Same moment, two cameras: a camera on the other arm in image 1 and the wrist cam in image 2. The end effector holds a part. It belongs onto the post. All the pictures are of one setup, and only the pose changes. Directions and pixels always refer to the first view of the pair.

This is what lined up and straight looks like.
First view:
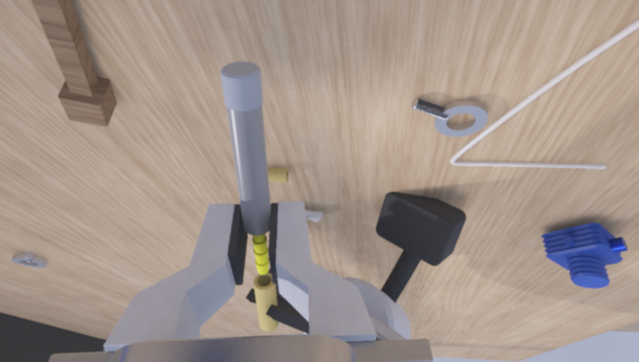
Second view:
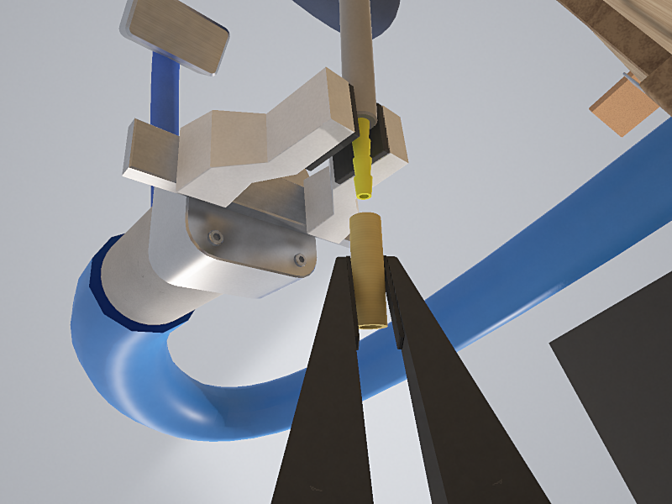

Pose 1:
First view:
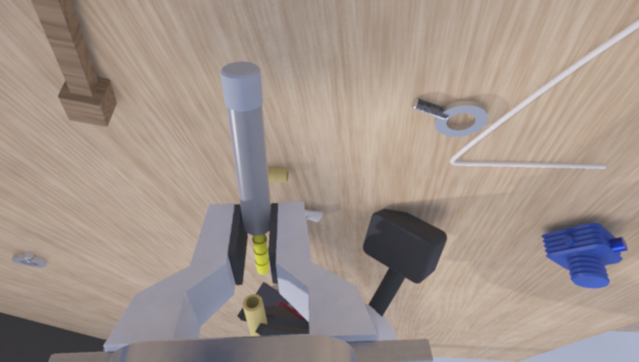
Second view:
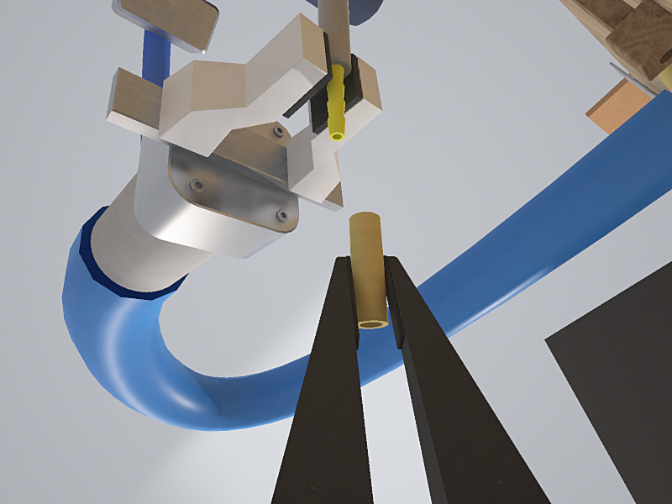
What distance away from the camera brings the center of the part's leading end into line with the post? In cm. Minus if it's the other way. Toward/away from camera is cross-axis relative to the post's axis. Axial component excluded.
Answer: -0.4
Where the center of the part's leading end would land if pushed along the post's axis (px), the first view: (246, 264)
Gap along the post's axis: 2.4 cm

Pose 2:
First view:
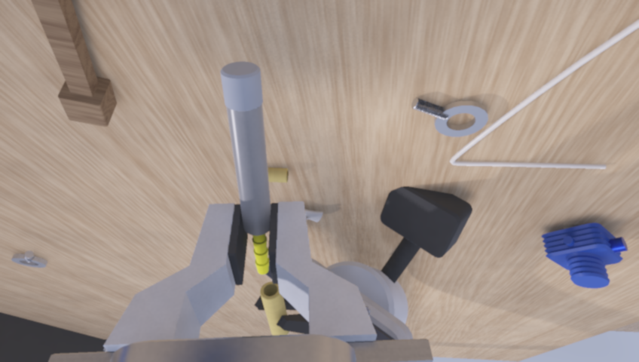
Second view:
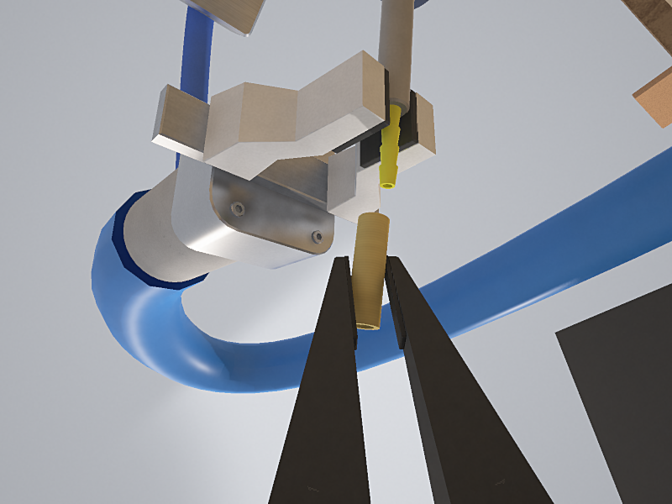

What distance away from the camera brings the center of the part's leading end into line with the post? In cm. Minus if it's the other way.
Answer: 0.2
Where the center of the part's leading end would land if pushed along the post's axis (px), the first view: (268, 274)
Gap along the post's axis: 0.9 cm

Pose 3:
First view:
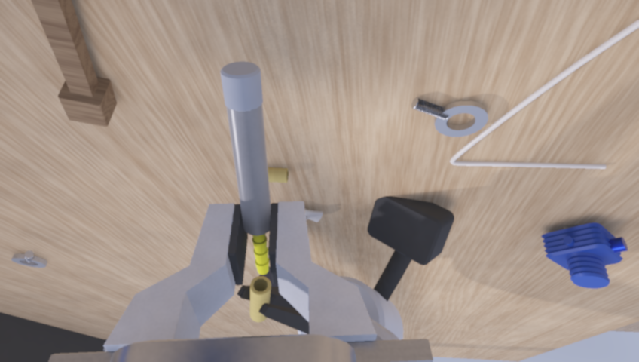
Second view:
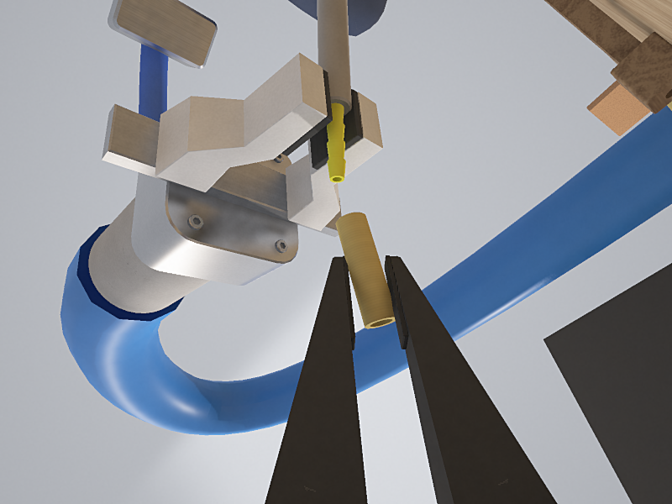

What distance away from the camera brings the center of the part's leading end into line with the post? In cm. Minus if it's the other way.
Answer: -0.3
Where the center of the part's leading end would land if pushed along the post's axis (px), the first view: (258, 265)
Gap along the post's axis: 1.2 cm
